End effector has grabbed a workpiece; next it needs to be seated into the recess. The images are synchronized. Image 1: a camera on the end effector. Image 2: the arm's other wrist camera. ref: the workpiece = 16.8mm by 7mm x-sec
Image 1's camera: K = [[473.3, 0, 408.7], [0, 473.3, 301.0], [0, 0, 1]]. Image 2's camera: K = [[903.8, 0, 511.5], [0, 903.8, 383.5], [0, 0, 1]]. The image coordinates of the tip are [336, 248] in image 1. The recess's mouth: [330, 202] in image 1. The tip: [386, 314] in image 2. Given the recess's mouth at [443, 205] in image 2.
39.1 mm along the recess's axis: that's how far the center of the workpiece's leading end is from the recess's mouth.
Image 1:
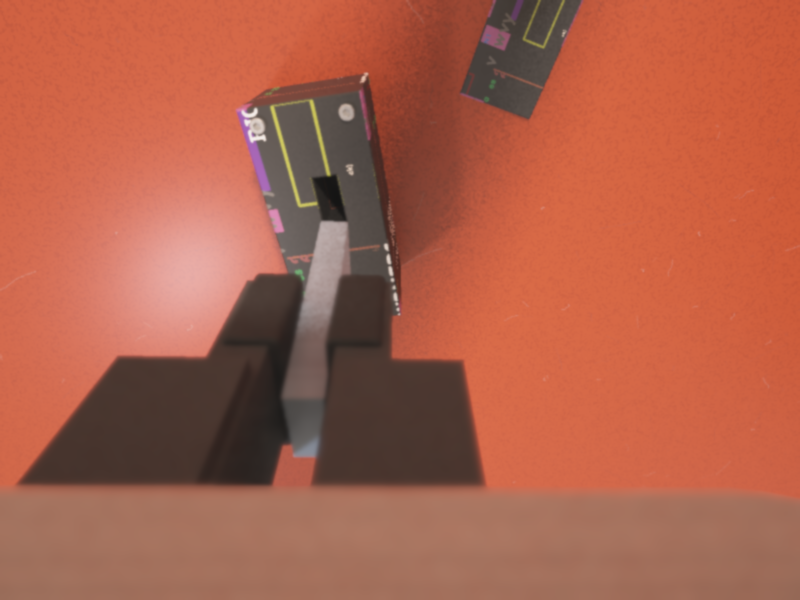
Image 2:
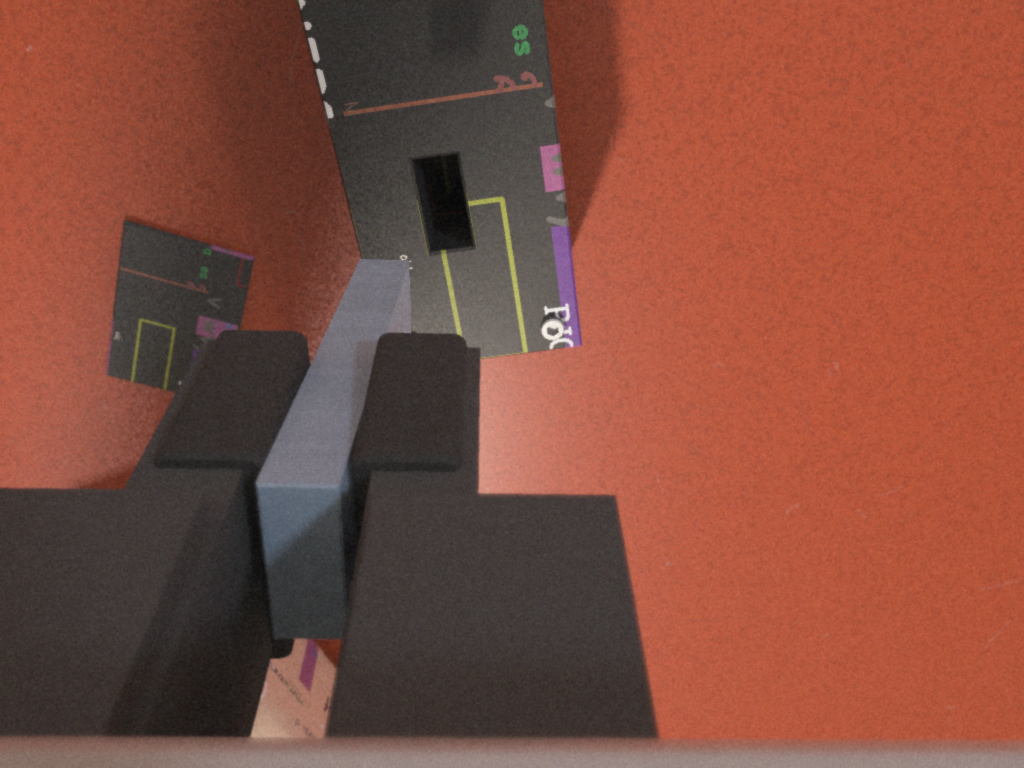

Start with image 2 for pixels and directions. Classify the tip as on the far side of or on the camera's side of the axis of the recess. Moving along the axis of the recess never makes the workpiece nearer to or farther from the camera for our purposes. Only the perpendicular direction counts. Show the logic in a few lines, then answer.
Image 2: tip at [386, 314], recess at [443, 205]
Image 1: tip at [336, 248], recess at [330, 202]
Let g be the gap along the axis, d the offset away from image 2's camera, and s the offset to the right in image 2
s ≈ -6.1 mm
In image 2 it looks 16.7 mm out along the axis: 0.37 g + 0.93 d + 0.05 s = 16.7
In image 1 it looks 11.1 mm out along the axis: 0.38 g - 0.91 d + 0.17 s = 11.1
Solving: g = 38.8 mm, d = 2.9 mm
=> far side
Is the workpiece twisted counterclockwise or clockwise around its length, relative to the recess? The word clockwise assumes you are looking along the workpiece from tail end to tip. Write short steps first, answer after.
Across its tip, its midline runs from [362, 313] to [410, 314]
Matched to the recess, that would run from [363, 317] to [410, 311]
So it's rolled about 10° clockwise
=> clockwise
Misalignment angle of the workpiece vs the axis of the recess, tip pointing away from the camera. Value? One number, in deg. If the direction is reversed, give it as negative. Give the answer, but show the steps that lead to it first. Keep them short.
If it were straight, the workpiece would be seen about 29° from end-on
It's seen about 23° from end-on
Its tail end leans 29 - 23 = 6° towards the camera, so its tip points away from the camera
=> +6
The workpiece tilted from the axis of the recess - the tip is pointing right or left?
right
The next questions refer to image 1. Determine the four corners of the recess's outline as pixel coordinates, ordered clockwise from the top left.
[312, 178], [336, 175], [347, 224], [324, 228]
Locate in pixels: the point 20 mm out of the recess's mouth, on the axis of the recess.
[322, 225]
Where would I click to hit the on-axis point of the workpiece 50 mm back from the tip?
[314, 389]
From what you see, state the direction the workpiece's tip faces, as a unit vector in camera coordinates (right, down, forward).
[-0.03, -0.63, 0.78]
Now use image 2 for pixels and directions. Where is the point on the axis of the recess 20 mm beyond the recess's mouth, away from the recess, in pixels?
[437, 250]
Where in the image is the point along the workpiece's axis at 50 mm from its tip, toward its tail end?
[323, 506]
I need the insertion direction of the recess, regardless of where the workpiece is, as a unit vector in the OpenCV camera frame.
[-0.02, -0.54, 0.84]
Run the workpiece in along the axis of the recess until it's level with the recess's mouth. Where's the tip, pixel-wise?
[407, 213]
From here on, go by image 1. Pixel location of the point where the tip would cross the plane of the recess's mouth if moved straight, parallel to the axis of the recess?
[349, 198]
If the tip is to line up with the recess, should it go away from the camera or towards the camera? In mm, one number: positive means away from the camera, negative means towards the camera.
+3.7
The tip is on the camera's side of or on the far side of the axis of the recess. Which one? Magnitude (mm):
camera's side, 3.7 mm
